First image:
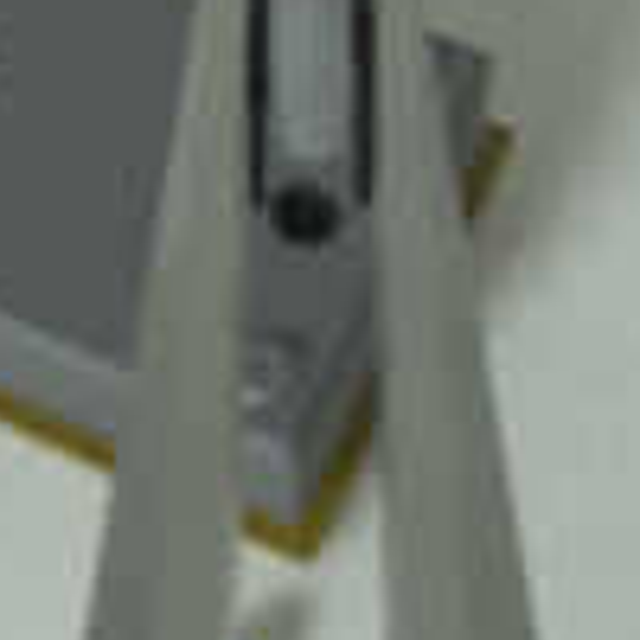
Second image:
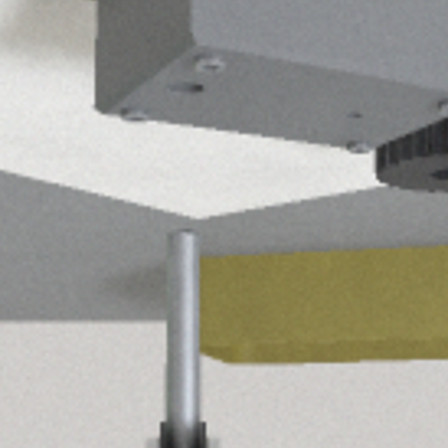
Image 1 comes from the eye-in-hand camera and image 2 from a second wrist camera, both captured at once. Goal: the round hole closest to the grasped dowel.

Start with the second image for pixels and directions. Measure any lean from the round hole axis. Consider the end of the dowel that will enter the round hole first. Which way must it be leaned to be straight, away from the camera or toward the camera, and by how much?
Away from the camera, 1.8°
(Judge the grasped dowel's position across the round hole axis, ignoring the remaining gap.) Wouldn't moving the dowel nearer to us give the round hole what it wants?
No
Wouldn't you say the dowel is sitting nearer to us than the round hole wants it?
Yes
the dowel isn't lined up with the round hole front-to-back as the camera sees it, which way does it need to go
back, away from the camera
